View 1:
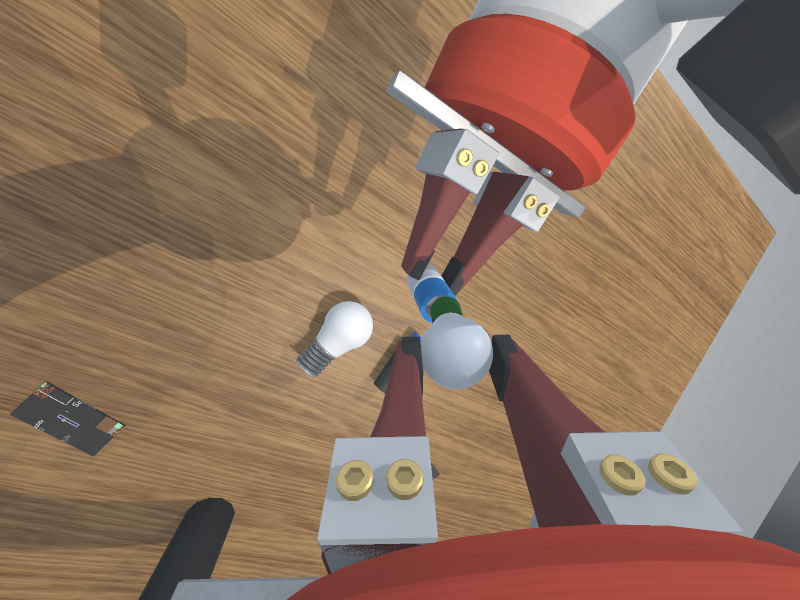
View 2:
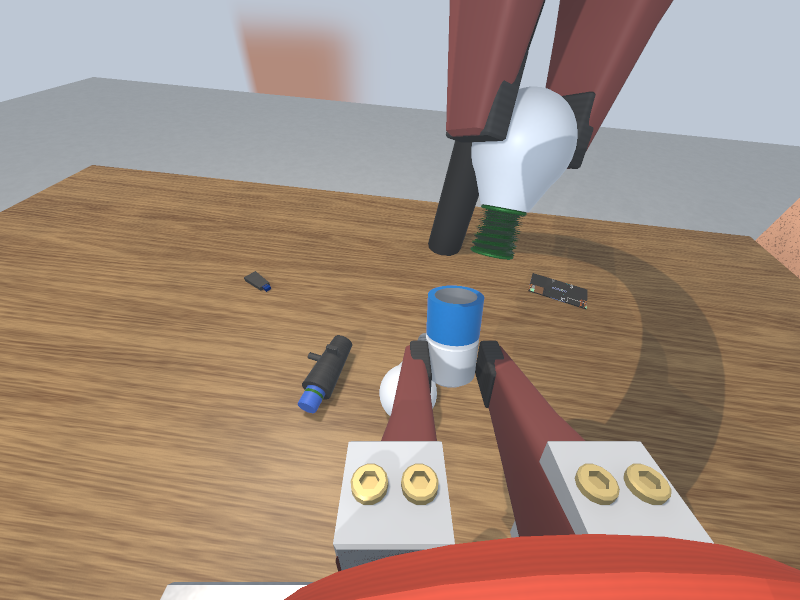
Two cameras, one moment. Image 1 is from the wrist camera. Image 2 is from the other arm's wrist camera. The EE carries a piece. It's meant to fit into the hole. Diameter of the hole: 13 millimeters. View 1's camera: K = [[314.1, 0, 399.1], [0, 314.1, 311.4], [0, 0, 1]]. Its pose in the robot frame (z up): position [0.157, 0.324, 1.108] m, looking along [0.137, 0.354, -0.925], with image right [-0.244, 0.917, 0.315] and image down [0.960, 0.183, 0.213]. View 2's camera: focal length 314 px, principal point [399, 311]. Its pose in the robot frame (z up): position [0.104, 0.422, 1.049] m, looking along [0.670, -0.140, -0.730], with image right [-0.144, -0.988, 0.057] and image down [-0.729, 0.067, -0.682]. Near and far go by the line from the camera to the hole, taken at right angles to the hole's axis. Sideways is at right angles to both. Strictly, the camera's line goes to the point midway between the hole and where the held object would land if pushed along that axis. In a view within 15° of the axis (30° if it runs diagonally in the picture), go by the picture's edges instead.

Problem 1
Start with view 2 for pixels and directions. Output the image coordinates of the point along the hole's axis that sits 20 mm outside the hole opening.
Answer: [461, 229]

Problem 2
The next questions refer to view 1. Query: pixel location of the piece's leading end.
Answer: [445, 308]

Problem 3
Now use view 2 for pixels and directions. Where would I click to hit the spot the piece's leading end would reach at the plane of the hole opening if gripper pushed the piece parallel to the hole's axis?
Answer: [484, 304]

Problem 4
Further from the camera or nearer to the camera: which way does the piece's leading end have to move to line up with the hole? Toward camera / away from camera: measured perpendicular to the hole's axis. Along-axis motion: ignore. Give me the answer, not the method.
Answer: Further

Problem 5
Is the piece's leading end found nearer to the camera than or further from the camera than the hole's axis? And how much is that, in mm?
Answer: Nearer, 4.8 mm

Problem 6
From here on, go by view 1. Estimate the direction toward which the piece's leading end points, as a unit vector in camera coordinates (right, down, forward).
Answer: [-0.01, -0.55, 0.83]

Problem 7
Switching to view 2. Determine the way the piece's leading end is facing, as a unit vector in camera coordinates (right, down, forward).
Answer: [-0.18, 0.92, 0.35]

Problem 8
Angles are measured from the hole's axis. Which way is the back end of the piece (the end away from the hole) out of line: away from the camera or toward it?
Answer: Away from the camera

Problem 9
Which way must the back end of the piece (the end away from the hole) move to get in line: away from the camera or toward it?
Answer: Toward it

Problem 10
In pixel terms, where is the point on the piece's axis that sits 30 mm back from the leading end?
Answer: [526, 128]

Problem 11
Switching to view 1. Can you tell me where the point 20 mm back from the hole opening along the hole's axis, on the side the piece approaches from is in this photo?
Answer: [454, 334]

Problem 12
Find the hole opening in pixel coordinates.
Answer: [439, 307]

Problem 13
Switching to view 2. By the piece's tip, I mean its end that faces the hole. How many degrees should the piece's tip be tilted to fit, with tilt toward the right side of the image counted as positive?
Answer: 9°

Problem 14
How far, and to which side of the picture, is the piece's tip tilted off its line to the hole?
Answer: 9° to the left

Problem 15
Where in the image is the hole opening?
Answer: [455, 295]

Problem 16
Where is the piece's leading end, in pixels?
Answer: [491, 254]

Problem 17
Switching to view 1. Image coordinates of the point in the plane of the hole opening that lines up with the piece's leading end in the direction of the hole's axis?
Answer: [434, 290]

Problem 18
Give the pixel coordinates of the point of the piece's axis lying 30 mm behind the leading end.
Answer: [457, 360]

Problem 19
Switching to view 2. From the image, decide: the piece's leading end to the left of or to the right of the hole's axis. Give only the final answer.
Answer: Right

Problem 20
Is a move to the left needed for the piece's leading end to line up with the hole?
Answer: Yes
